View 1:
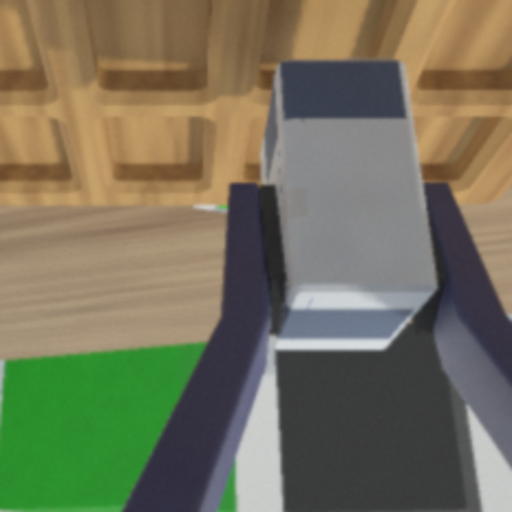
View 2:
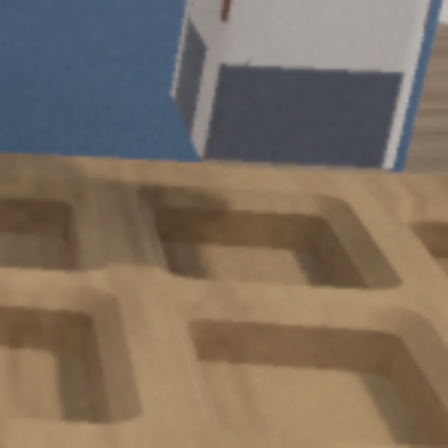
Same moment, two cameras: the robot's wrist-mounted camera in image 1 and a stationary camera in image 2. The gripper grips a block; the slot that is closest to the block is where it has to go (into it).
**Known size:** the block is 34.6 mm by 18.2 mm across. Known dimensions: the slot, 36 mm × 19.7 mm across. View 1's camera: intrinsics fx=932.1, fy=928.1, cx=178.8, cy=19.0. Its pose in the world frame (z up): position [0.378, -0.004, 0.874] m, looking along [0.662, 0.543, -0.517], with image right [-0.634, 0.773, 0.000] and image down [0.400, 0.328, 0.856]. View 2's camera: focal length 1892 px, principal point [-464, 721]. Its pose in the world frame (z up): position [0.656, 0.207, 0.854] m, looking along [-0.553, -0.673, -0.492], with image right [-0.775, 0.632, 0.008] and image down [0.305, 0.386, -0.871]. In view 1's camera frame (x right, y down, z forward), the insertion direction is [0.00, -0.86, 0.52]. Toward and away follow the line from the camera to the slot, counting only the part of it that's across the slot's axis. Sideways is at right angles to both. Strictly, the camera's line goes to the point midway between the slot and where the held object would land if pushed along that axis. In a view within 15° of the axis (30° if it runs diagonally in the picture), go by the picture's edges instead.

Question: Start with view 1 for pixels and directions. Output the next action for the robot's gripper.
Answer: Shift the block 0.6 mm right. Then push it straight in.
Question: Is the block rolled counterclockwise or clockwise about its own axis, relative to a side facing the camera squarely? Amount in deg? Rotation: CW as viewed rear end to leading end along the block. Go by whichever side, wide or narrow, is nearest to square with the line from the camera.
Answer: 10 degrees clockwise
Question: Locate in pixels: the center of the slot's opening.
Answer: [324, 51]
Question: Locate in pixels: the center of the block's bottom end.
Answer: [325, 109]
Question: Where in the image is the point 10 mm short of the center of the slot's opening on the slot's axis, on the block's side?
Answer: [329, 107]
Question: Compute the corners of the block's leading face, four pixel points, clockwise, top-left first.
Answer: [282, 58], [400, 58], [361, 151], [264, 151]
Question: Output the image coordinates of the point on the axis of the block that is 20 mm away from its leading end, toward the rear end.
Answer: [337, 233]
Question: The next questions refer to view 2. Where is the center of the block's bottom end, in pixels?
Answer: [272, 134]
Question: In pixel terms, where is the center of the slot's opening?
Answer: [258, 232]
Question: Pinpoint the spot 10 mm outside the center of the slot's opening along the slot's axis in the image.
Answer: [276, 139]
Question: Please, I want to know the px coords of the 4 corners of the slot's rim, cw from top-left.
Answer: [151, 188], [327, 197], [385, 285], [179, 273]
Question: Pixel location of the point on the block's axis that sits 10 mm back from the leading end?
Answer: [291, 35]
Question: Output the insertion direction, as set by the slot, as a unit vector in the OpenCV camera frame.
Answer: [-0.01, 0.87, 0.49]
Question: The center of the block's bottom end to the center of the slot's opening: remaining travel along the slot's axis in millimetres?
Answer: 10.4 mm
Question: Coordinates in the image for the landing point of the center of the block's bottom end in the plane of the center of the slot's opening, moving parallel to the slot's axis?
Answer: [253, 232]
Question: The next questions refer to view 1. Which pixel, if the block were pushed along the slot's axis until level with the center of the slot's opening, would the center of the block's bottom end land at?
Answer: [320, 51]
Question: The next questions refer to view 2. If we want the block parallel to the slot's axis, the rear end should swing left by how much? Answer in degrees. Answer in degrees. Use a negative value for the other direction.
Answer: 0
